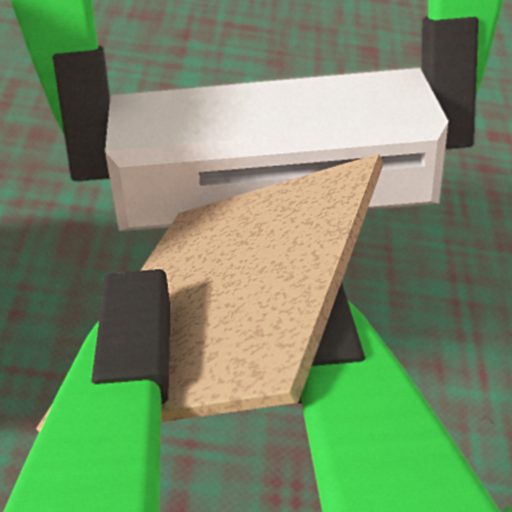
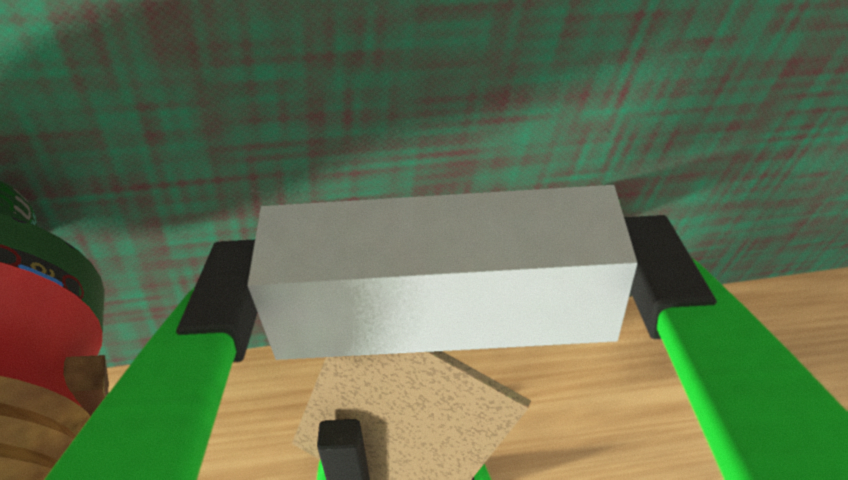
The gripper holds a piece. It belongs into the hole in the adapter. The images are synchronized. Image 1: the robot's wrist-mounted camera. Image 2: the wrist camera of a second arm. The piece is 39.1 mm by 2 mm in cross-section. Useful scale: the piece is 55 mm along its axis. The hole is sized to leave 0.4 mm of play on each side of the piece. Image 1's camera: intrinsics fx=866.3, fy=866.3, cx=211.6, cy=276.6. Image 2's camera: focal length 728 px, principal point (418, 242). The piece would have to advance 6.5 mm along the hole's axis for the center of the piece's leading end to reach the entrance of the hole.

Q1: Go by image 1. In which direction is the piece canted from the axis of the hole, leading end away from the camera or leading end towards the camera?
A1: Away

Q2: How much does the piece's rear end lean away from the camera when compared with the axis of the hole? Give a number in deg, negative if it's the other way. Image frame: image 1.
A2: -6

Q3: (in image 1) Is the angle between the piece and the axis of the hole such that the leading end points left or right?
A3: Right

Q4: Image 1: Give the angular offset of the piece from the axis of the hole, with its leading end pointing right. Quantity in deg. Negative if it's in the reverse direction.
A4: 21

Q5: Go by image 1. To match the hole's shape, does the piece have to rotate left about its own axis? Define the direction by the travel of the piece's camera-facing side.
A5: No

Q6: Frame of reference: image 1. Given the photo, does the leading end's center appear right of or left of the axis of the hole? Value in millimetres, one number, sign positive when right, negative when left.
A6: -7.0

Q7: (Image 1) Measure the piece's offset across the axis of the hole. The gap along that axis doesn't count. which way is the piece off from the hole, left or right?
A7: left

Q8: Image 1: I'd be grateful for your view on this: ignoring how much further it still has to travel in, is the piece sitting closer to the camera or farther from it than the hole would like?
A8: closer

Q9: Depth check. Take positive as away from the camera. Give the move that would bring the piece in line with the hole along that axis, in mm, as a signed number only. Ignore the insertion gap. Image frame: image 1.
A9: +1.9

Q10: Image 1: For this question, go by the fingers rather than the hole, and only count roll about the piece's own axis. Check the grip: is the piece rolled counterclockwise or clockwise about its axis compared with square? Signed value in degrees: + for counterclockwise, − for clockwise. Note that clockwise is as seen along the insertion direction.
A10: 24
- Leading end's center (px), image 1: (274, 189)
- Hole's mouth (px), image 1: (311, 169)
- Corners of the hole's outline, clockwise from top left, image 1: (198, 172), (425, 152), (424, 166), (199, 186)
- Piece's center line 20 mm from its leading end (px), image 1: (239, 256)
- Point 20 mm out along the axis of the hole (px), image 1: (329, 236)
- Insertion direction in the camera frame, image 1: [-0.05, -0.63, 0.78]
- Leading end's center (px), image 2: (438, 352)
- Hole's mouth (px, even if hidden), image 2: (476, 327)
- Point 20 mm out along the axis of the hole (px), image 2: (476, 384)
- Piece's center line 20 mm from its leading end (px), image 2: (407, 407)
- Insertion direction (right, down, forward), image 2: [-0.06, -0.67, -0.74]
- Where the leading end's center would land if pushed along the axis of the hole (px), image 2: (437, 333)
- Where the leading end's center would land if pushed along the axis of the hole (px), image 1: (270, 169)

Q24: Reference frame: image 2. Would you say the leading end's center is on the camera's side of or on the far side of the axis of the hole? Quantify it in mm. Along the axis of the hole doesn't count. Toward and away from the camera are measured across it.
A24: 0.9 mm to the camera's side

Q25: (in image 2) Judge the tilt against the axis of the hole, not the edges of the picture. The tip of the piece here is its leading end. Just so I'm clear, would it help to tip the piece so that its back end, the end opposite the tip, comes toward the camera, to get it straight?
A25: No

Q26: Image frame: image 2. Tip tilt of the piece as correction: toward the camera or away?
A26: As correction, the tip should be tilted 3° toward the camera.
